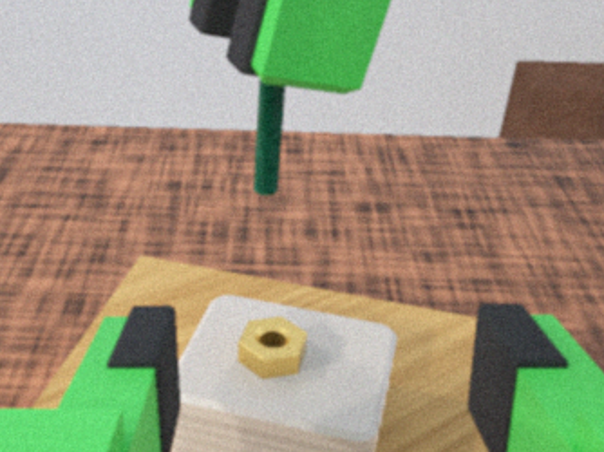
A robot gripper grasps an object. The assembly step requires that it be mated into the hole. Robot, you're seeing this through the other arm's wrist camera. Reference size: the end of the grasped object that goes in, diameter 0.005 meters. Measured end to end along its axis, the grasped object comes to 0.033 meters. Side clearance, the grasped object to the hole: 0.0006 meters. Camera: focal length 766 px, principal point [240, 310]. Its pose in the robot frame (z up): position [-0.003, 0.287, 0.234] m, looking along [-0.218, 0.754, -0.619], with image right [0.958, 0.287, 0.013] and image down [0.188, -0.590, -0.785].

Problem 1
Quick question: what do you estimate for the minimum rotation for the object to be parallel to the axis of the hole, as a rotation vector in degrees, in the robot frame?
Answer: [-2, -2, 0]
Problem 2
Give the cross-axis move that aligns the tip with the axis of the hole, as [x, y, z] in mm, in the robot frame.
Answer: [2.5, 2.1, 0.0]
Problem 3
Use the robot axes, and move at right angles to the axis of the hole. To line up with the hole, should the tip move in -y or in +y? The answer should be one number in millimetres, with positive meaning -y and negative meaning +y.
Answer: -2.1
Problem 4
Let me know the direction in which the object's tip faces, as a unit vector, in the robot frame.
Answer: [-0.03, 0.04, -1.00]
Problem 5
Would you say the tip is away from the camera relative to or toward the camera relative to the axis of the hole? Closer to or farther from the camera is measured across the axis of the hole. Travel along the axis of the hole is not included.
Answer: Toward
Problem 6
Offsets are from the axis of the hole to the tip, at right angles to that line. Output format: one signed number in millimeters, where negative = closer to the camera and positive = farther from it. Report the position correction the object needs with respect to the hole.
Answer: 1.4
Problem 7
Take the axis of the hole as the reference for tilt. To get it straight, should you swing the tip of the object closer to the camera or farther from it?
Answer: closer
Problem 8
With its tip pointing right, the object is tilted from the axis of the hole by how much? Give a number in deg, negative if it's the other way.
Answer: -1
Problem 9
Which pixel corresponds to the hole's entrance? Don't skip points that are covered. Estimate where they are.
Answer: [273, 336]
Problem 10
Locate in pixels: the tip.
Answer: [265, 189]
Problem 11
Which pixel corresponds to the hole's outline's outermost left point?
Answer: [259, 335]
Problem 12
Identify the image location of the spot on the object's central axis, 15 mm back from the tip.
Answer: [270, 119]
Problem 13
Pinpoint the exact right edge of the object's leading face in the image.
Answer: [278, 190]
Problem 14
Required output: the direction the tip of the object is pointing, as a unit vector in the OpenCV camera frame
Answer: [-0.03, 0.75, 0.66]
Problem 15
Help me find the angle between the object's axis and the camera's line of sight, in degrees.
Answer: 58°
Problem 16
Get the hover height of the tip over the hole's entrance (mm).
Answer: 38.5 mm
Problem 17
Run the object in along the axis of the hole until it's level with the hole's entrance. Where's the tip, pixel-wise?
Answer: [260, 339]
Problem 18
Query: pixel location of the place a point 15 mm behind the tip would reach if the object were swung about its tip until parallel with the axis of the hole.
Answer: [268, 117]
